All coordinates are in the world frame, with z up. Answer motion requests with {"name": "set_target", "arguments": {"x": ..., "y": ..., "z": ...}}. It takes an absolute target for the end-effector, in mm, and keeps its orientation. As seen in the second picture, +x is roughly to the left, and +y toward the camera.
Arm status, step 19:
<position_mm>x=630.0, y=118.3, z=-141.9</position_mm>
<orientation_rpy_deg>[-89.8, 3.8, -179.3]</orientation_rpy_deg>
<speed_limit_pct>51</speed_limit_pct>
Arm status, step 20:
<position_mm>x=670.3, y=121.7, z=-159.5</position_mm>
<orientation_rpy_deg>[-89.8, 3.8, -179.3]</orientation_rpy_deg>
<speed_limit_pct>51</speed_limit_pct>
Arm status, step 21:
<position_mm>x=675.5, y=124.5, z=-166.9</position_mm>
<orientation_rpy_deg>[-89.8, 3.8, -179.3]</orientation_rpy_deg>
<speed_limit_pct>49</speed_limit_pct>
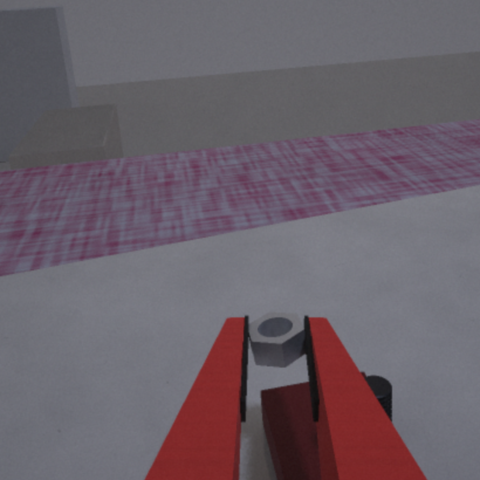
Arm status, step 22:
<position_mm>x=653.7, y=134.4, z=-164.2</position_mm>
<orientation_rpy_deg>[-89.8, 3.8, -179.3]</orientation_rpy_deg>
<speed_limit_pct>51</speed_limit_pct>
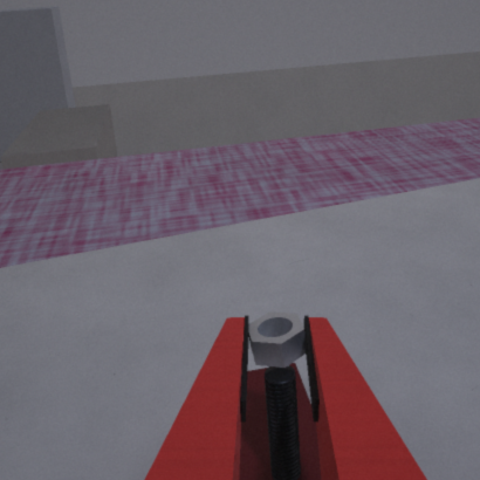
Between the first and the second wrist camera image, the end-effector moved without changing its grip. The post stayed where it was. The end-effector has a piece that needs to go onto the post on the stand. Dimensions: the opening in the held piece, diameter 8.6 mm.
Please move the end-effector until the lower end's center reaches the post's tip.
{"name": "set_target", "arguments": {"x": 653.8, "y": 135.6, "z": -169.6}}
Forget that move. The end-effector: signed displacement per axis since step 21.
x=-21.8, y=9.9, z=2.7
